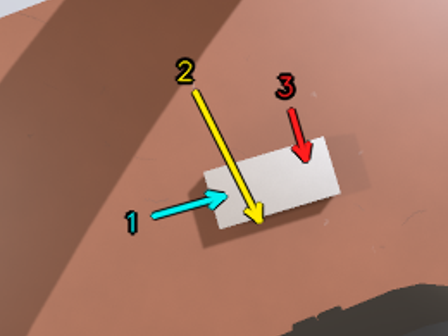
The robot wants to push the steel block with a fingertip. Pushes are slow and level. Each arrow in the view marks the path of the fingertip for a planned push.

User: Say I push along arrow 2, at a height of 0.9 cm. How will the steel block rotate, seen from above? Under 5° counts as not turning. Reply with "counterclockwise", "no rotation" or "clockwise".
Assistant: counterclockwise
